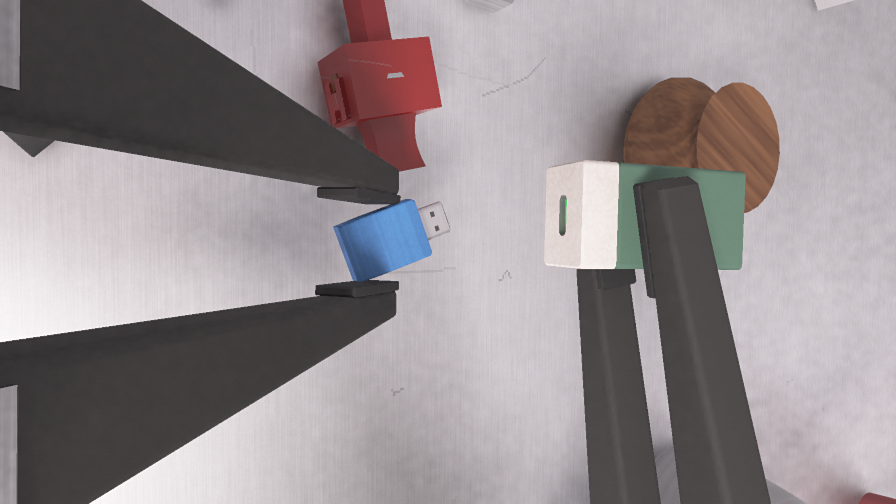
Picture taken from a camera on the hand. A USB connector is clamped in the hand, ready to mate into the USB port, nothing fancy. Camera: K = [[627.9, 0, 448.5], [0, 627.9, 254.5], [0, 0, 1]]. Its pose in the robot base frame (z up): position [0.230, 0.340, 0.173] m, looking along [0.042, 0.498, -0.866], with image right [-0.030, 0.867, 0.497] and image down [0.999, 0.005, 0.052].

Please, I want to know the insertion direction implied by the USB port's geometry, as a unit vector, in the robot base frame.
[0.00, 0.98, 0.18]

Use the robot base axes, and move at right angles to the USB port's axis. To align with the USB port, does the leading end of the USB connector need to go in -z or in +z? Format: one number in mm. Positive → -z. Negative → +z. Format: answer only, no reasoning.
-31.2

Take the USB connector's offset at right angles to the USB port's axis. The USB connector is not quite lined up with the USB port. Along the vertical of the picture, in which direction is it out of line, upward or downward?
Downward

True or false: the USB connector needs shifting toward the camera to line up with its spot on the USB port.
True

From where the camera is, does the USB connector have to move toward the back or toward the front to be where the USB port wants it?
front

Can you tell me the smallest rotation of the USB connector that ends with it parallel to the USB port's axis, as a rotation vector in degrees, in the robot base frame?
[0, 4, -22]

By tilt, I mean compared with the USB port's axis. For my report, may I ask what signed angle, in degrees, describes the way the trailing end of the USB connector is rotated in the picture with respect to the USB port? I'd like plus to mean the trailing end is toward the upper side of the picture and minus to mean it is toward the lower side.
-22°

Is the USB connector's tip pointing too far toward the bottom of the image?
No

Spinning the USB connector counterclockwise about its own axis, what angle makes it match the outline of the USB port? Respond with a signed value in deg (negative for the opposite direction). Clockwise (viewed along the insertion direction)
+3
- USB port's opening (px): [562, 215]
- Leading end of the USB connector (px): [445, 216]
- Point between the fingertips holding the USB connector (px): [382, 242]
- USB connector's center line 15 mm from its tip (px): [389, 237]
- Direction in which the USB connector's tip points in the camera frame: [0.89, -0.36, 0.29]
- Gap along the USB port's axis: 15.0 mm
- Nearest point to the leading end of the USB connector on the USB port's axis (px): [497, 212]
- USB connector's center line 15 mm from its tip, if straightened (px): [386, 214]
